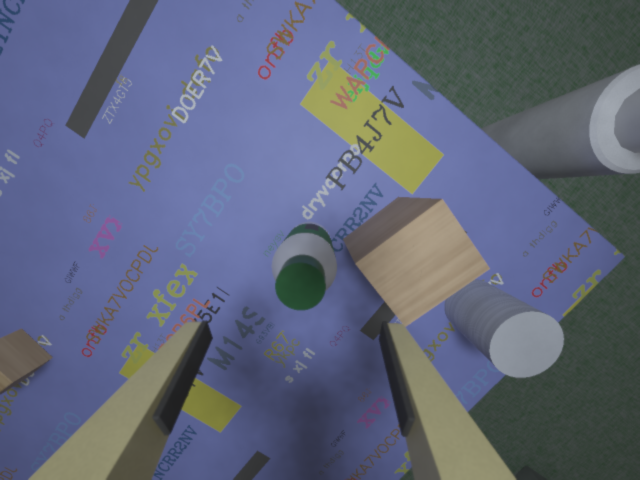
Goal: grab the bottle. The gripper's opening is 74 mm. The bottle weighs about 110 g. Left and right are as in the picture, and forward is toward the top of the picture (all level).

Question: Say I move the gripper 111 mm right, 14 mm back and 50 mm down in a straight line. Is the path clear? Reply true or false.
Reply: true
